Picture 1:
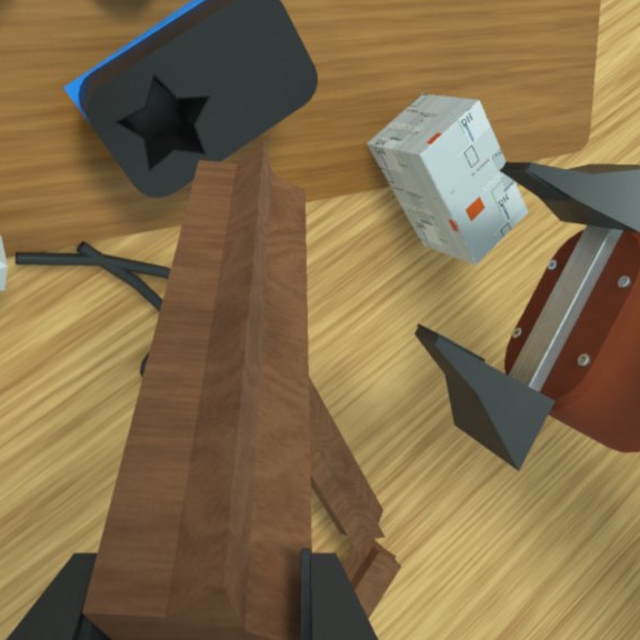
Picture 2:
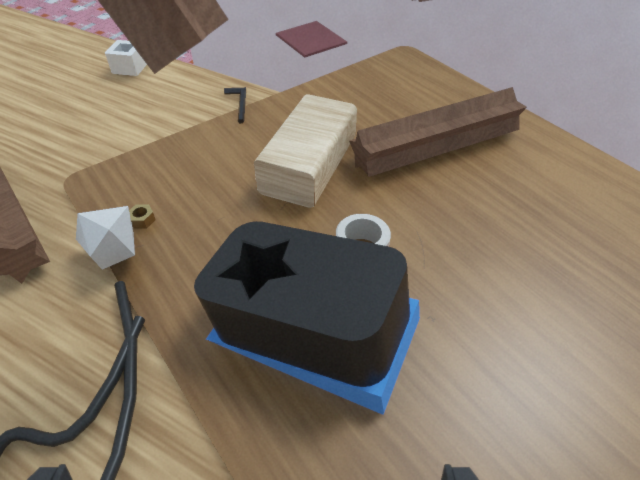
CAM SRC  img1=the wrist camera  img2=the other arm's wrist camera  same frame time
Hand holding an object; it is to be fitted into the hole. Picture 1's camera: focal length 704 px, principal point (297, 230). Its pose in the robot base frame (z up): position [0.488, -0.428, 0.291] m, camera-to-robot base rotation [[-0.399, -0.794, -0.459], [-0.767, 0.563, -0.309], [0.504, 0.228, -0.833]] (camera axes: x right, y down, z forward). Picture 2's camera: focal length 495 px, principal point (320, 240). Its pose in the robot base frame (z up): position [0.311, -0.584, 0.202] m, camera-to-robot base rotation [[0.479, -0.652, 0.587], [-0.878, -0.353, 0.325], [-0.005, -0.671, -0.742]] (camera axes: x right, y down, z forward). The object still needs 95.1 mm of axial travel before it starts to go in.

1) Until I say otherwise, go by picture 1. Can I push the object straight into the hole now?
Not yet. Tilt the object's rear end 21.0 degrees to the right and 11.8 degrees toward the top of the picture, pivoting on its tip. Turn it 26.9 degrees anticlockwise, as seen from its rear end. Move the object 2.4 mm toward the bottom of the picture. Then push it straight in.
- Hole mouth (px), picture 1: (167, 124)
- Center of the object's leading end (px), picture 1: (247, 190)
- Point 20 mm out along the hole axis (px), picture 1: (179, 136)
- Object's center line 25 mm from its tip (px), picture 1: (241, 244)
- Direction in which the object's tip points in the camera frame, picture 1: [0.00, -0.54, 0.84]
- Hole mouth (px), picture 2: (258, 264)
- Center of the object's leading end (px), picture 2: (188, 48)
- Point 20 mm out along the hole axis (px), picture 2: (246, 231)
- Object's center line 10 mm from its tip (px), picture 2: (166, 17)
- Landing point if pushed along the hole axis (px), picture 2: (264, 263)
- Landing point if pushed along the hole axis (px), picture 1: (170, 118)

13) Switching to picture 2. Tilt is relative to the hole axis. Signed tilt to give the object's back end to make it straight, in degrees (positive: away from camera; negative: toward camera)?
-17.2°
